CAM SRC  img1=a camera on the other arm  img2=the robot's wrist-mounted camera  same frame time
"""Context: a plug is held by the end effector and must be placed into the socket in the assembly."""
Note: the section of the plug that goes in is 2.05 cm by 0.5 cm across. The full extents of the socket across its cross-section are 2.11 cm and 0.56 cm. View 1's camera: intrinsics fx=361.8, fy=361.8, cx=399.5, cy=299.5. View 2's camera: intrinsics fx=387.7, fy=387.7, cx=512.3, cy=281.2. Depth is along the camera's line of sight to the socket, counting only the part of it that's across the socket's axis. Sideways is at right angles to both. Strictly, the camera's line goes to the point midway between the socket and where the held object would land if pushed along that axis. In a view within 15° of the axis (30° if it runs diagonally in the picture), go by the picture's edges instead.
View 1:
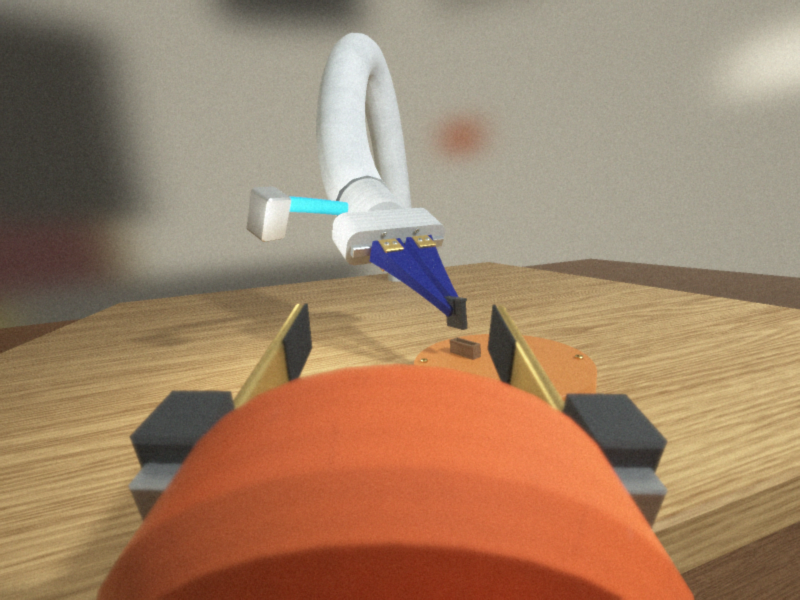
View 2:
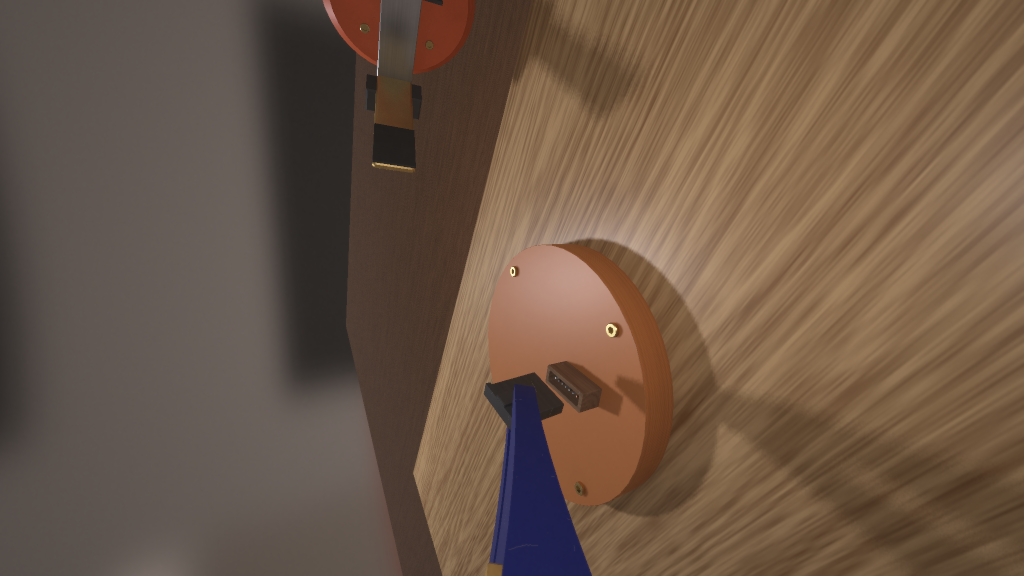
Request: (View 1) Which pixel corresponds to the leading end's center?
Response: (457, 327)

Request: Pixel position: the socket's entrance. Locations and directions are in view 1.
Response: (464, 341)

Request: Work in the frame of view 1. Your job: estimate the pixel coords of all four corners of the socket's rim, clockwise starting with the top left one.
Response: (452, 339), (457, 338), (477, 343), (472, 345)

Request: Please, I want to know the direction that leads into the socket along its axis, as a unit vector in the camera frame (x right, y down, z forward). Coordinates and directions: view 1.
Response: [0.07, 0.98, 0.21]

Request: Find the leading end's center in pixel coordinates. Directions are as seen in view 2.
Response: (547, 391)

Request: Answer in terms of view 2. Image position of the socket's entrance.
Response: (562, 387)

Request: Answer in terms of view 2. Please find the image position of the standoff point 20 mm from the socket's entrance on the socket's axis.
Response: (524, 398)

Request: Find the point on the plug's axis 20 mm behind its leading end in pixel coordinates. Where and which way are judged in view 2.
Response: (506, 404)

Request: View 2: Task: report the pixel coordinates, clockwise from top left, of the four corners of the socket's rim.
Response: (549, 369), (579, 395), (577, 407), (548, 380)

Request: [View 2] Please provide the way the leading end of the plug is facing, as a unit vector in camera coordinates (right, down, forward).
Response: [0.83, -0.10, 0.55]

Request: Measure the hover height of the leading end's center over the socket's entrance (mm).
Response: 11.7 mm

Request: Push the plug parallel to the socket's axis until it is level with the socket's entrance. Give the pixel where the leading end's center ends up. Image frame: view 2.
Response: (570, 385)

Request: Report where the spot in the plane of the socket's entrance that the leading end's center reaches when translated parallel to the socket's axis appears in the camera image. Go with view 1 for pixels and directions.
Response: (457, 341)

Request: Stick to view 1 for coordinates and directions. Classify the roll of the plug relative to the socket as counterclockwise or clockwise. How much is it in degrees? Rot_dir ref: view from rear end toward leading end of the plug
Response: Clockwise, 8°

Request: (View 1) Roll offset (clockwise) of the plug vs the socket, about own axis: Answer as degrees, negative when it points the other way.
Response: 8

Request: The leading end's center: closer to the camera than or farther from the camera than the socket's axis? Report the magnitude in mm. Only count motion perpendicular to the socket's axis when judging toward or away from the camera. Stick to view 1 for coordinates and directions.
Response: Farther, 0.3 mm

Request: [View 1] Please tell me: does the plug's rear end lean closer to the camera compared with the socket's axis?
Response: No

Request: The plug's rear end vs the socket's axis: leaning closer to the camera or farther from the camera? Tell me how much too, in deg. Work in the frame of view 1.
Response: Farther, 3°
